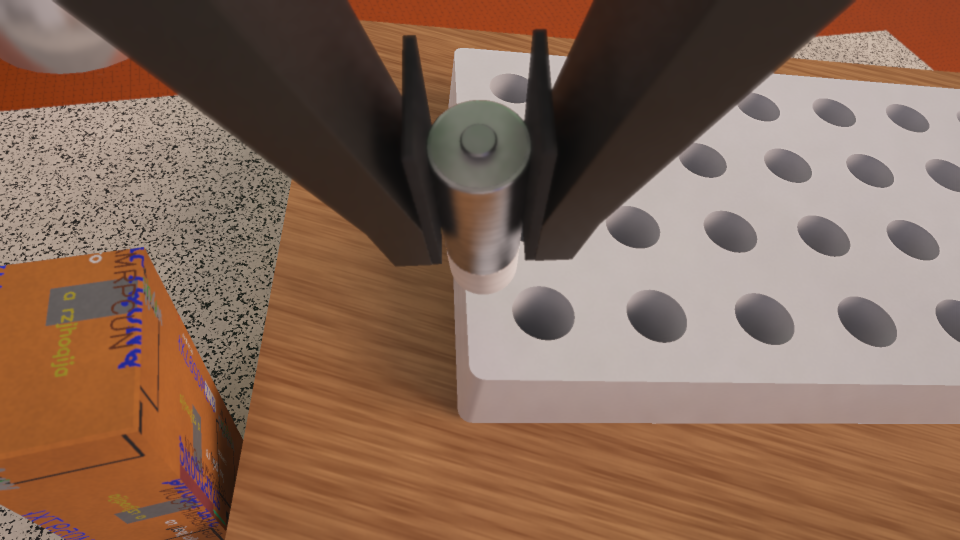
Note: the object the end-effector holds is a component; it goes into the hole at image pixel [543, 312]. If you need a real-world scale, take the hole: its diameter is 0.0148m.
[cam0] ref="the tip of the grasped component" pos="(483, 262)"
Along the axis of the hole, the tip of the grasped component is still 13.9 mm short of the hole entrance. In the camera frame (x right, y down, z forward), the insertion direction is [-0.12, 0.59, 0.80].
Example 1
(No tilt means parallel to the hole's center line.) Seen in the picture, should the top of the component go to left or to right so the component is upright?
right
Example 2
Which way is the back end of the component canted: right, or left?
It's canted left.
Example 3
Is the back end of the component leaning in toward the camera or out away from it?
toward
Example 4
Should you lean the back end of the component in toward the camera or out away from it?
away
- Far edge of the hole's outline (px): (550, 287)
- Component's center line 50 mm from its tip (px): (478, 144)
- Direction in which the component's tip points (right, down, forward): [0.03, 0.31, 0.95]
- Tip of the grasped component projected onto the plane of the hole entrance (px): (475, 298)
